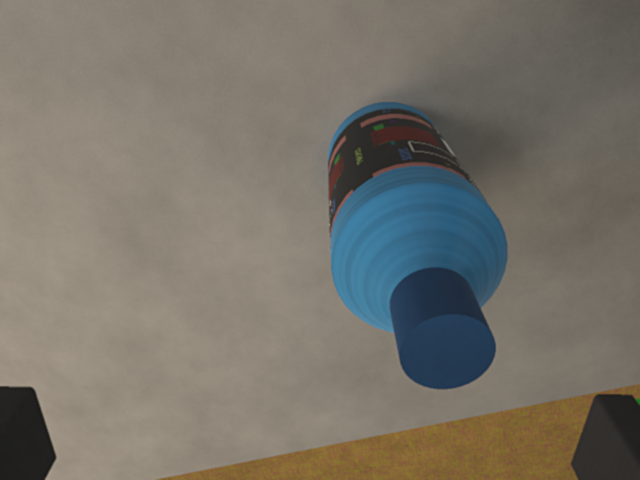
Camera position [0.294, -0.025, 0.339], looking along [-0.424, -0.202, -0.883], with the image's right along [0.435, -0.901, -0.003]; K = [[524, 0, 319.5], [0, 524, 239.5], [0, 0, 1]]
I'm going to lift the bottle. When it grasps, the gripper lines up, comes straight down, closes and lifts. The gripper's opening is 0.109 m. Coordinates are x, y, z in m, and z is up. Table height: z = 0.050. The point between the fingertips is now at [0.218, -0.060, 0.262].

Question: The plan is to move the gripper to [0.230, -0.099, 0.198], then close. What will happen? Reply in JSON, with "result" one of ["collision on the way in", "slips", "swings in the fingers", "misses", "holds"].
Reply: {"result": "holds"}

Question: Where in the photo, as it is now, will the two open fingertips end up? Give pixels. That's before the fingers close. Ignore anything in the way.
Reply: [272, 280] and [614, 285]

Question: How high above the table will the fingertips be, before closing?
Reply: 0.148 m

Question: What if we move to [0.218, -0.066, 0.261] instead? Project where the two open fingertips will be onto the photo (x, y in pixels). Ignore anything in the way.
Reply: [76, 428] and [600, 435]

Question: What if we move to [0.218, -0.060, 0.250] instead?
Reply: [72, 381] and [558, 388]

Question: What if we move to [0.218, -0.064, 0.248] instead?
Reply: [93, 379] and [568, 385]
